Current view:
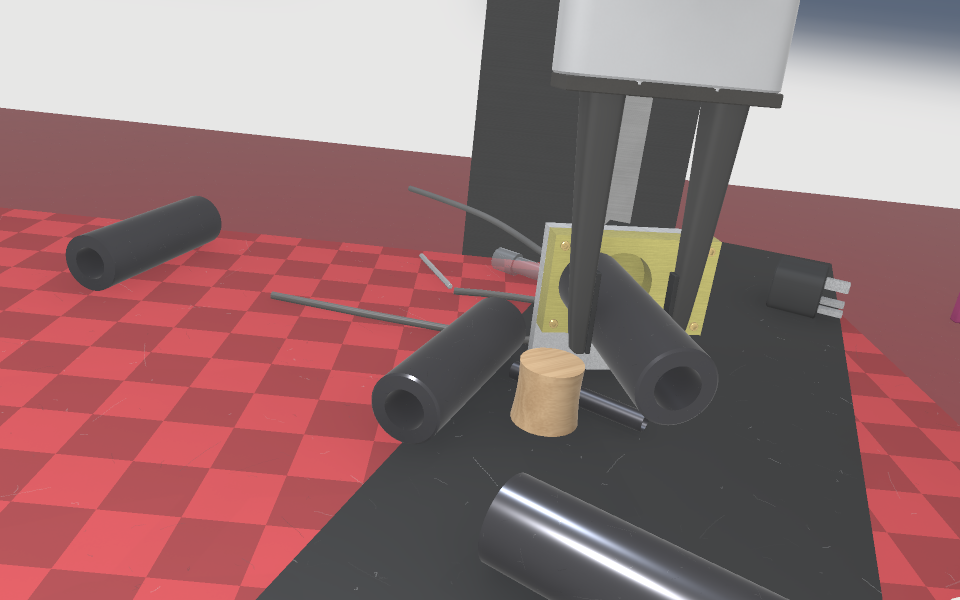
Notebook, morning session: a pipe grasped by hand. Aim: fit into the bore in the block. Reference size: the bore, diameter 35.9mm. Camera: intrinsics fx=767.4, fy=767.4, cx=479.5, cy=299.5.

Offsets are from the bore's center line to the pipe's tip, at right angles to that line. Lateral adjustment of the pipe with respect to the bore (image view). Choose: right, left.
Right
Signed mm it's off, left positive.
16.3 mm
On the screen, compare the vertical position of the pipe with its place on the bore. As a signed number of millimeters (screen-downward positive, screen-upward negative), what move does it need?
+2.0 mm
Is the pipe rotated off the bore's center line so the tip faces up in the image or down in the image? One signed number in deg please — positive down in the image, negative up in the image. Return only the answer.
0
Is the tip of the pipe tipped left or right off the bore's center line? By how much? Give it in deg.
0°
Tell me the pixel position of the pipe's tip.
(590, 283)
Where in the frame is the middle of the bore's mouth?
(619, 284)
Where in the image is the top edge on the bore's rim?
(622, 253)
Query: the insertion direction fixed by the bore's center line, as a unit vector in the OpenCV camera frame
[-0.18, -0.39, 0.90]
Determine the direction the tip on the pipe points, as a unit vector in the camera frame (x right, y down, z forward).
[-0.18, -0.40, 0.90]
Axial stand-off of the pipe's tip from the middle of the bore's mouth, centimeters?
0.03 cm
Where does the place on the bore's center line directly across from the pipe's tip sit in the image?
(620, 285)
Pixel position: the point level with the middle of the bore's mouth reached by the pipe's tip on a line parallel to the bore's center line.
(590, 283)
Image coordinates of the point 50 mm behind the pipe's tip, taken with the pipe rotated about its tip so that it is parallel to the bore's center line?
(623, 322)
